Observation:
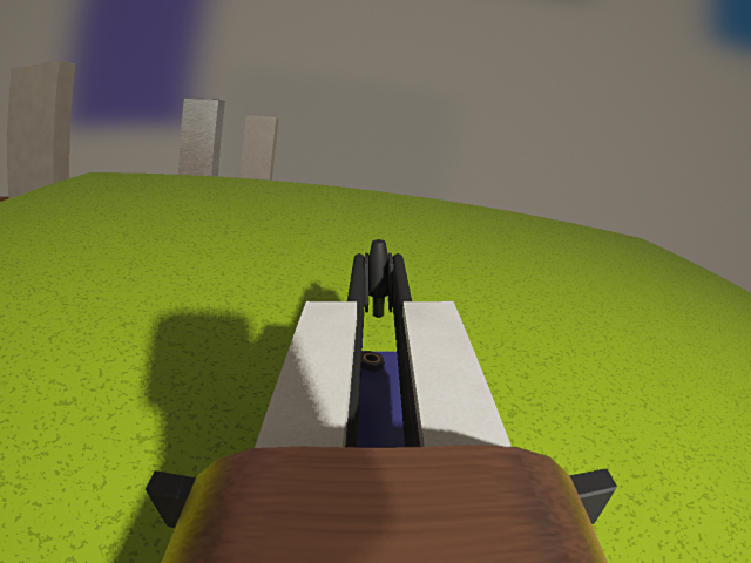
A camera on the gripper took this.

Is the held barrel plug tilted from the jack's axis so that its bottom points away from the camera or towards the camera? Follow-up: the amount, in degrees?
1.7° away
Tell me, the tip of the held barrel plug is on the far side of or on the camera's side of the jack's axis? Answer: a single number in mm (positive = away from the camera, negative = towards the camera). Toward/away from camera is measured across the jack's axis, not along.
4.5
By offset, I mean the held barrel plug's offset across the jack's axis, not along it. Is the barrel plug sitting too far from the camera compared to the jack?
Yes
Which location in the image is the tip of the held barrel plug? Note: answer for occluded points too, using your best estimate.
(378, 315)
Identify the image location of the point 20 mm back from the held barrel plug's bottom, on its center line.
(378, 275)
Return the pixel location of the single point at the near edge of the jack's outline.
(371, 361)
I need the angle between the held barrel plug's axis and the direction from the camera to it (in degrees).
62.8
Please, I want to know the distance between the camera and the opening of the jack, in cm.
18.5 cm
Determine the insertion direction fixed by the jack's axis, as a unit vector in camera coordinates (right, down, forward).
[-0.15, 0.92, 0.36]
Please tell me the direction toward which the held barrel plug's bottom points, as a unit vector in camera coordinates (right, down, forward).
[0.00, 0.93, 0.38]
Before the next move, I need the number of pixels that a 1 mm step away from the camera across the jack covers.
1.1
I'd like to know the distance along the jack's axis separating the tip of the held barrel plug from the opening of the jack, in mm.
20.1
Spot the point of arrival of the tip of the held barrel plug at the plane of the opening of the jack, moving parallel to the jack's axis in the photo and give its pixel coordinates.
(372, 353)
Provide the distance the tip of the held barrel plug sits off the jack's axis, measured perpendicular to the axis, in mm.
4.5
